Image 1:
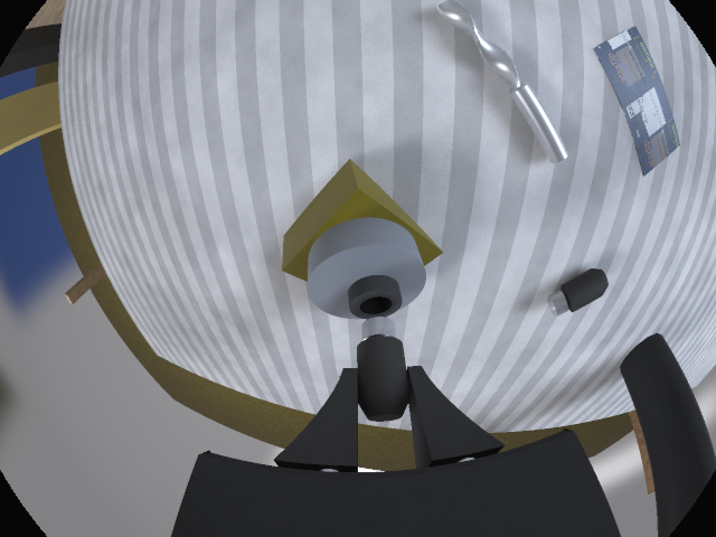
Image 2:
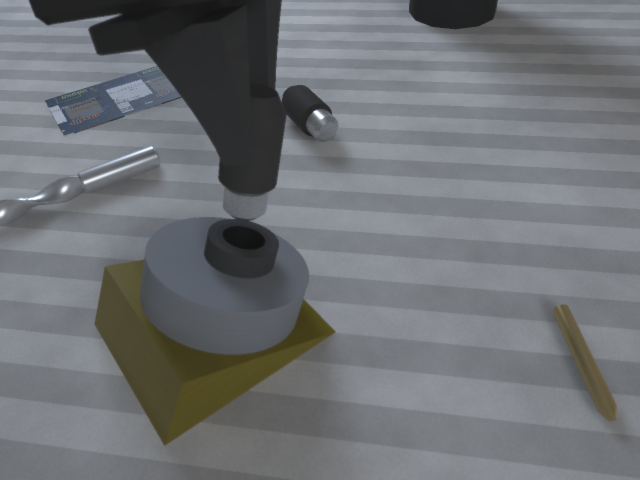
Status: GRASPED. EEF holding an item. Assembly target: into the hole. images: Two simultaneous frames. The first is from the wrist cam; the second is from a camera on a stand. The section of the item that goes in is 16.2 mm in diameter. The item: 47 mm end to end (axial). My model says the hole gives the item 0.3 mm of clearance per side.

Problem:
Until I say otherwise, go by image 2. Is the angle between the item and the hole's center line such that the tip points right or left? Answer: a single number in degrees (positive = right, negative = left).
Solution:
5

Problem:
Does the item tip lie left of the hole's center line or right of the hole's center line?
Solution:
Left

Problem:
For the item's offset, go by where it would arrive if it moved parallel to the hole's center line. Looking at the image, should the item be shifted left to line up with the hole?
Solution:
No

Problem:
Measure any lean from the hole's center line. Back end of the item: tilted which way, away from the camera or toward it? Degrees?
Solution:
Toward the camera, 3°

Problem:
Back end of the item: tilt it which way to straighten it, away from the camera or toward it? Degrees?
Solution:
Away from the camera, 3°

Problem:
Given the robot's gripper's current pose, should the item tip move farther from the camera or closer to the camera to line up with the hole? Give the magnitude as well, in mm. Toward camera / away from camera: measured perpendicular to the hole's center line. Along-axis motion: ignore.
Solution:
0.2 mm farther
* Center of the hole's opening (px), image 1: (376, 305)
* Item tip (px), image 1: (378, 322)
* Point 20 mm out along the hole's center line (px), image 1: (381, 341)
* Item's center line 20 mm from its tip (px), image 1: (380, 359)
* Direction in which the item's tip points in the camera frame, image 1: [-0.02, -0.70, 0.72]
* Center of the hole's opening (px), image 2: (244, 237)
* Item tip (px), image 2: (244, 212)
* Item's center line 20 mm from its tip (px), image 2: (249, 164)
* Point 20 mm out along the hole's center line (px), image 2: (254, 191)
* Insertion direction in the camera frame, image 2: [-0.26, 0.84, 0.48]
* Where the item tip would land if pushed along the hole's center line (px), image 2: (238, 236)
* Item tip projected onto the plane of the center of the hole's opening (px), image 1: (375, 303)

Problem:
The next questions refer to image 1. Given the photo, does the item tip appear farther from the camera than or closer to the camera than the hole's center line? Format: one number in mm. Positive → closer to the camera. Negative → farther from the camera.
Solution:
2.1

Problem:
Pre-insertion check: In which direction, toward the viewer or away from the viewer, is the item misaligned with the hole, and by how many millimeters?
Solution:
Toward the viewer, 2.1 mm
